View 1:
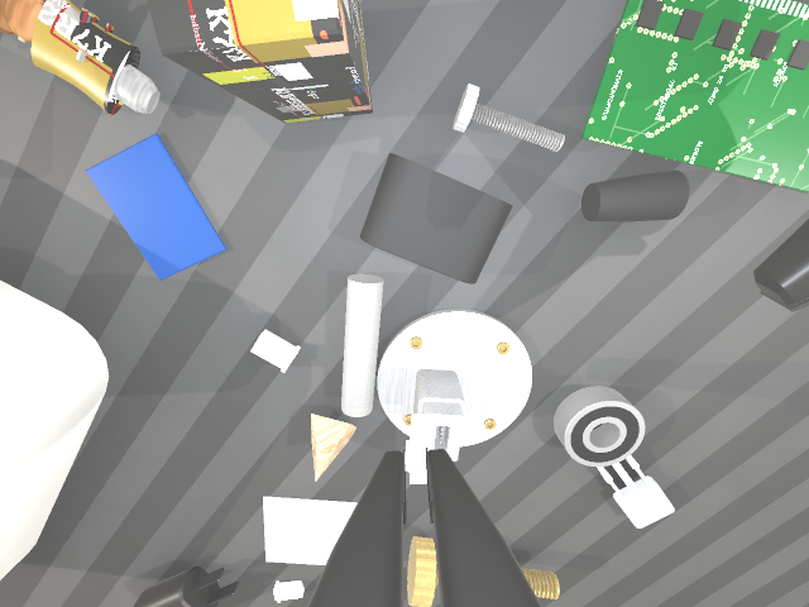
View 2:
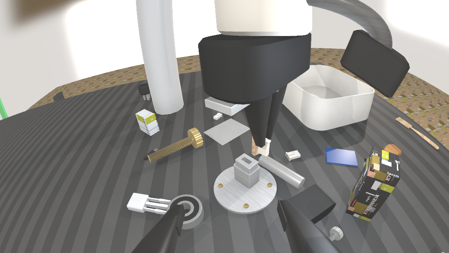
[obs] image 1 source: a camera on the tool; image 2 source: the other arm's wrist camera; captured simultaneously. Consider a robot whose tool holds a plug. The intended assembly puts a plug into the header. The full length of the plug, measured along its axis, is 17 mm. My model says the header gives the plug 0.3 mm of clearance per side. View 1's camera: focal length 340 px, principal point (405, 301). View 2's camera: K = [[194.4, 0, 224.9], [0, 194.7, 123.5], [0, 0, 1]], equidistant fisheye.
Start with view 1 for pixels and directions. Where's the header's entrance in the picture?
(441, 438)
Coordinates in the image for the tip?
(419, 426)
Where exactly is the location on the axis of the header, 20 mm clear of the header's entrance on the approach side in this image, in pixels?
(448, 481)
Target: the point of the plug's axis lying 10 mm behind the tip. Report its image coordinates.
(418, 448)
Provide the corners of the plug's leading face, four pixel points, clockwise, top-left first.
(411, 412), (425, 412), (426, 439), (413, 439)
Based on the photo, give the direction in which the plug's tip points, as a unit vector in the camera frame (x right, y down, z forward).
[0.06, -0.34, 0.94]
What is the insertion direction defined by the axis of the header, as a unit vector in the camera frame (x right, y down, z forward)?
[-0.01, -0.31, 0.95]
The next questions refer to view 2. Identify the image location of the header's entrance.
(246, 160)
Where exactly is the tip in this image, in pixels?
(263, 153)
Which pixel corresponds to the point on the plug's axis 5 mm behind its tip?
(263, 149)
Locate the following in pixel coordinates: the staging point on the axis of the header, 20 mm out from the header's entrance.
(246, 145)
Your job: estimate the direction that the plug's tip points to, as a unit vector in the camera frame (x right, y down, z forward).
[0.05, 0.88, 0.47]
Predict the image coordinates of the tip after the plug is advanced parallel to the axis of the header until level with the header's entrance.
(262, 161)
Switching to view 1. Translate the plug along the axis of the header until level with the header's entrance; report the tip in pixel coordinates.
(417, 406)
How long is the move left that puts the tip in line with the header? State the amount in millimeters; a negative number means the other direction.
-7.5
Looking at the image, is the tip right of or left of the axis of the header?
left
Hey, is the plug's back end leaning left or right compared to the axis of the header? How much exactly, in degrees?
4° left
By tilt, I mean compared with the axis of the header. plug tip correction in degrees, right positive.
-4
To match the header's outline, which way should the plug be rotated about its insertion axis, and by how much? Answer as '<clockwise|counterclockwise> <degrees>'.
clockwise 6
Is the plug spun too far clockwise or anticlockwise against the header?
anticlockwise
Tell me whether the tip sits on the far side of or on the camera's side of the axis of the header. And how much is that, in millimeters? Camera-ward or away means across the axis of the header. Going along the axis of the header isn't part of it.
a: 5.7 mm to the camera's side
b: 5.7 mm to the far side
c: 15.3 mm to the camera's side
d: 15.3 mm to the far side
c
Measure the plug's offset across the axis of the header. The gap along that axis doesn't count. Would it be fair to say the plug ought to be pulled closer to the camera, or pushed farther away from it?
pushed
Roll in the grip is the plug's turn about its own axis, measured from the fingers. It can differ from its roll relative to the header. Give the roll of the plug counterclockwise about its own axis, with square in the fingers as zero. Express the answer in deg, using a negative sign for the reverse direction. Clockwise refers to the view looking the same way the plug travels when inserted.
0
